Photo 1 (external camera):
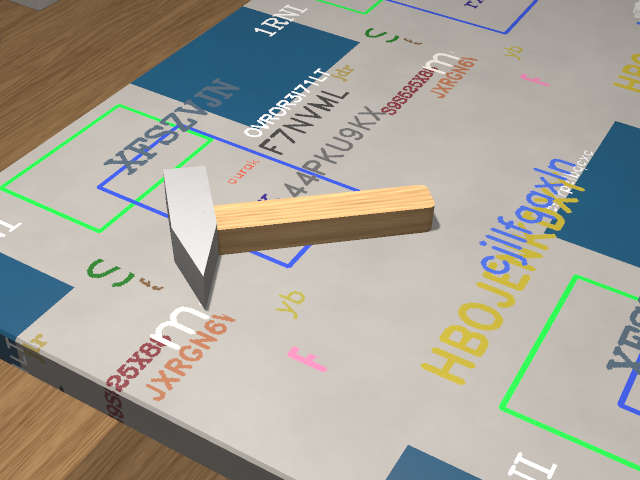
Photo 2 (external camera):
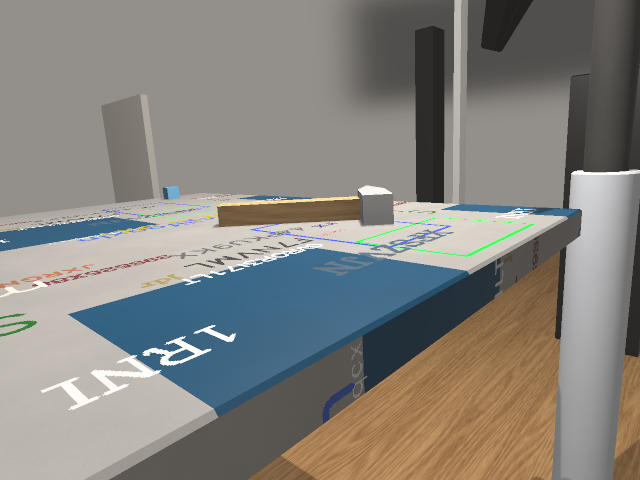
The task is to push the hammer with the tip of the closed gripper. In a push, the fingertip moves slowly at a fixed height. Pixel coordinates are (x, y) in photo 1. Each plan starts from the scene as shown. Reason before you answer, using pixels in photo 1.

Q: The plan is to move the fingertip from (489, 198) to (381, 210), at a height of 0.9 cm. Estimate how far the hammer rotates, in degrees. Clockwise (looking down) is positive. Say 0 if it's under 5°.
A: Center of mass: (203, 224)
Looking along the push, its line passes 0.1 cm right of the center of mass.
That leaves almost no lever to turn it.
Answer: 0

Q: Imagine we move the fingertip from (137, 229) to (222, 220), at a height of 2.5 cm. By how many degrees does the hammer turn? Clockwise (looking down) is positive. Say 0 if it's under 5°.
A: Center of mass: (203, 224)
Looking along the push, its line passes 1.1 cm right of the center of mass.
Pushing on the right turns it counterclockwise.
Answer: -37

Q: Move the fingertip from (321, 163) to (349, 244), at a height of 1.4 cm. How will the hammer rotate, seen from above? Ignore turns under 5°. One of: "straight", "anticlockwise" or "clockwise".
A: Center of mass: (203, 224)
Looking along the push, its line passes 9.3 cm left of the center of mass.
Pushing on the left turns it clockwise.
Answer: clockwise

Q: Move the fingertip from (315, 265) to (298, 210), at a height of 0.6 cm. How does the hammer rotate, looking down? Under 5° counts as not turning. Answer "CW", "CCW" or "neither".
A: Center of mass: (203, 224)
Looking along the push, its line passes 6.8 cm right of the center of mass.
Pushing on the right turns it counterclockwise.
Answer: CCW

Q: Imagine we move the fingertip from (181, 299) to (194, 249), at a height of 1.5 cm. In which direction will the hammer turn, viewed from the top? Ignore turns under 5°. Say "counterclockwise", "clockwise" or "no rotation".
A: Center of mass: (203, 224)
Looking along the push, its line passes 0.1 cm left of the center of mass.
The fingertip meets that side 58° from head-on, so it slides along it, and the force ends up right of the center of mass.
That turns it counterclockwise.
Answer: counterclockwise

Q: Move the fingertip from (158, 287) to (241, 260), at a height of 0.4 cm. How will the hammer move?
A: Center of mass: (203, 224)
Looking along the push, its line passes 3.4 cm right of the center of mass.
Pushing on the right turns it counterclockwise.
Answer: It slides, and turns counterclockwise by about 50° (seen from above).

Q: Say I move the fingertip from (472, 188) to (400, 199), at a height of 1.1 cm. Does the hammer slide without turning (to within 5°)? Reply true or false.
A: Center of mass: (203, 224)
Looking along the push, its line passes 0.1 cm left of the center of mass.
That leaves almost no lever to turn it.
Answer: true

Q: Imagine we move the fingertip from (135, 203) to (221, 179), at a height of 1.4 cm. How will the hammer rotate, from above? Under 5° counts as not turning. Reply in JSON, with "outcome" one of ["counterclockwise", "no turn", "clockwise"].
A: Center of mass: (203, 224)
Looking along the push, its line passes 4.1 cm left of the center of mass.
Pushing on the left turns it clockwise.
Answer: {"outcome": "clockwise"}
